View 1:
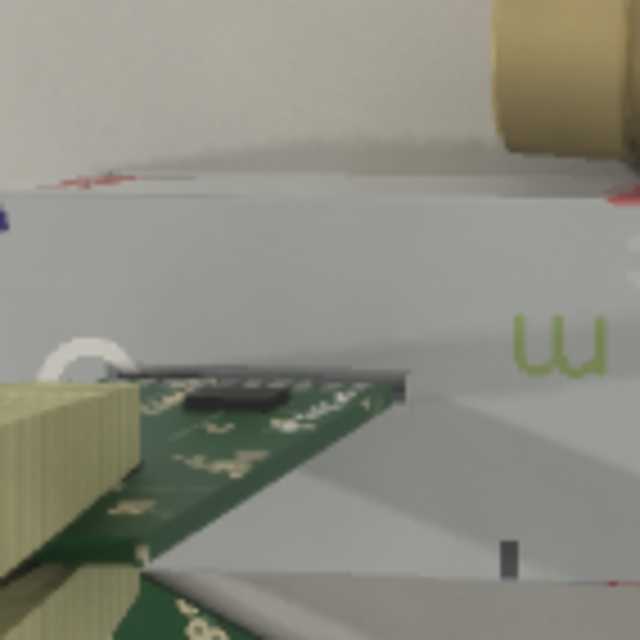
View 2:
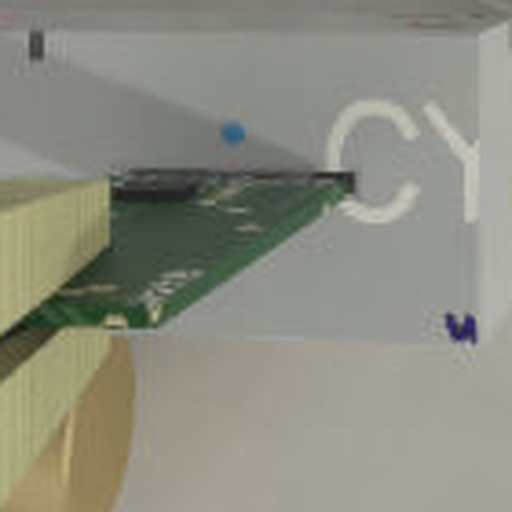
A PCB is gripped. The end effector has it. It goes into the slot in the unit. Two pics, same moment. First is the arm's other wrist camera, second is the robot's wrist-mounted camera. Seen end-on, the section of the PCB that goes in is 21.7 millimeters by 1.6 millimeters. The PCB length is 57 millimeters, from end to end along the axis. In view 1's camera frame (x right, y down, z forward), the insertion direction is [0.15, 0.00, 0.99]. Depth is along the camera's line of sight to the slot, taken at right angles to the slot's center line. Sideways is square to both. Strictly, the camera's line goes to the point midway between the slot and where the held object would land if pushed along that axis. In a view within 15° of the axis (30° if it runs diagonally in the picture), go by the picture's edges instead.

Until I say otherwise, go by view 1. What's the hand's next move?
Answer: It's lined up and straight, so slide it straight in.

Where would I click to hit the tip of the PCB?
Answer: (248, 390)

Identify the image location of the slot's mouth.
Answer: (258, 388)

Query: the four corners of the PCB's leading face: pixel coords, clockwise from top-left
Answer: (106, 376), (393, 383), (393, 405), (106, 398)

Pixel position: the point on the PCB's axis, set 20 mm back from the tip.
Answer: (163, 434)

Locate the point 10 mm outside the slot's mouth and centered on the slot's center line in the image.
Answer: (218, 408)

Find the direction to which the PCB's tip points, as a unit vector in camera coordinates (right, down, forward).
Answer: [0.15, 0.00, 0.99]

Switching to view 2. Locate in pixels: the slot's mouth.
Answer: (234, 181)

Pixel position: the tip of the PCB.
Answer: (228, 186)

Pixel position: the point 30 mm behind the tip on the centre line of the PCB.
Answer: (123, 242)

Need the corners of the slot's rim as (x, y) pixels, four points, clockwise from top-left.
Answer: (118, 168), (353, 173), (353, 195), (118, 189)

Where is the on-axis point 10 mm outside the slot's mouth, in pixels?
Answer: (204, 197)

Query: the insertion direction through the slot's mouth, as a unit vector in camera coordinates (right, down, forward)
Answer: [0.15, 0.00, 0.99]

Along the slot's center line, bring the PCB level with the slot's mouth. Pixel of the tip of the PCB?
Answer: (235, 182)

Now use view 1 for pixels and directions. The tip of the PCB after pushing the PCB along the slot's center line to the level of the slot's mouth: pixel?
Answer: (257, 386)
